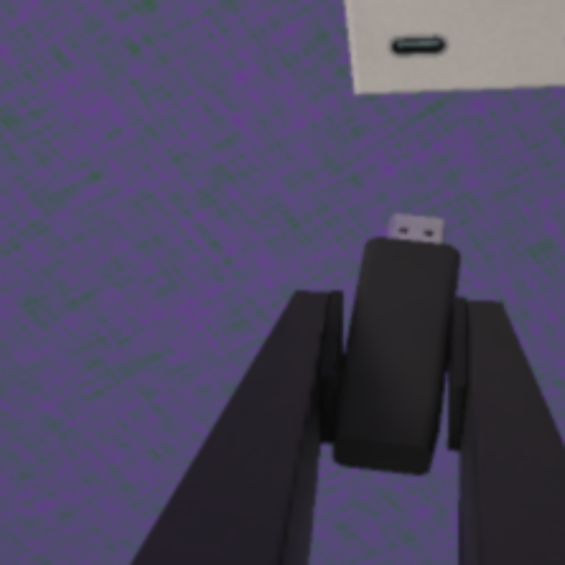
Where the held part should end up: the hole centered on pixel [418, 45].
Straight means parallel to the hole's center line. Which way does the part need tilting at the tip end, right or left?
Left

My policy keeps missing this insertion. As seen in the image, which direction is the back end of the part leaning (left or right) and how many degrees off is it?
Left, 4.4 degrees

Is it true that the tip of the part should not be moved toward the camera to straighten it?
Yes

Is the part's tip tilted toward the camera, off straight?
Yes.

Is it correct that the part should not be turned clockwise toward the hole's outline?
Yes

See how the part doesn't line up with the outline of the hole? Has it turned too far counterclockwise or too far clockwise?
clockwise

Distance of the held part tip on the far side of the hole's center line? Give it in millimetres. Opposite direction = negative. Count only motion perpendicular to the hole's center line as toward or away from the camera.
11.5

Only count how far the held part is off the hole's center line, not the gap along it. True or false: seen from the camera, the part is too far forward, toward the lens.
False

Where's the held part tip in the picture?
[418, 221]

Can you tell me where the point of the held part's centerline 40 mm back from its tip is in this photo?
[381, 453]

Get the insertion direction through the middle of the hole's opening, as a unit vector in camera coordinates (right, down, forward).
[0.03, -0.66, 0.75]

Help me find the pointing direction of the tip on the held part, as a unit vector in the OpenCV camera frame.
[0.12, -0.79, 0.60]

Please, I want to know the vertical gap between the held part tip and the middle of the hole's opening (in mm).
31.7 mm

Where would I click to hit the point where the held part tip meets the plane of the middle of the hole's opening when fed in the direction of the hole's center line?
[423, 110]
